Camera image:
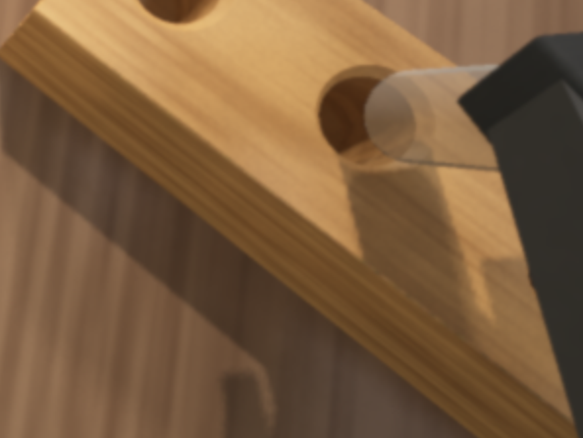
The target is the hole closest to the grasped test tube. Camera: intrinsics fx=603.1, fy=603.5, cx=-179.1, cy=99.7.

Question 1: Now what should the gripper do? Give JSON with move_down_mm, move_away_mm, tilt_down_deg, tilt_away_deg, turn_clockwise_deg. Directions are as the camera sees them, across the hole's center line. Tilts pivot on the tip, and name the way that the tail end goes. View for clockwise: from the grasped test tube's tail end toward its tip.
{"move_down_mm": -0.4, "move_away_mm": 0.0, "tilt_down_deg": -8, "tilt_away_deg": 1, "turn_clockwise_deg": 0}
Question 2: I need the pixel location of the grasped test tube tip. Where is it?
(408, 116)
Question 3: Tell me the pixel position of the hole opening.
(374, 119)
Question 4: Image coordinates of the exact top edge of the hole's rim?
(361, 74)
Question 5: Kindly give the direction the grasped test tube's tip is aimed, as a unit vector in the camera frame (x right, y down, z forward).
[0.07, 0.01, 1.00]
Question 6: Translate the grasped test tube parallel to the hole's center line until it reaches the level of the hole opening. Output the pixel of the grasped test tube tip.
(375, 121)
